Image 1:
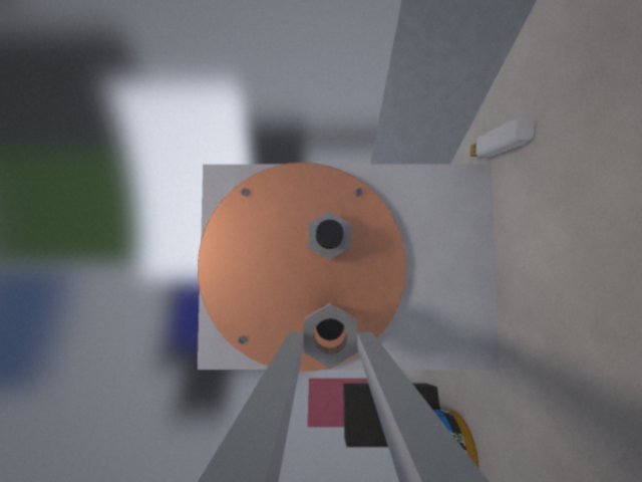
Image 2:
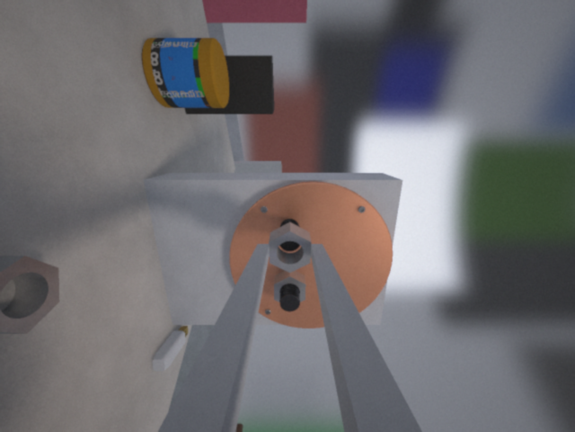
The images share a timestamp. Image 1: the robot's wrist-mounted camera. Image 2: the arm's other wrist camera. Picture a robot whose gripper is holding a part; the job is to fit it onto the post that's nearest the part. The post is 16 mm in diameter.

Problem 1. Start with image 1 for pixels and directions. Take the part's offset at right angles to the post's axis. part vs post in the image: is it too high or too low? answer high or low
low

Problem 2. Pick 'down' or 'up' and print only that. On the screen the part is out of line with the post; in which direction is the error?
down

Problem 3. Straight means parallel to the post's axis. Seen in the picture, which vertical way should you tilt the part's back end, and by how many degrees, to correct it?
Down, 5°
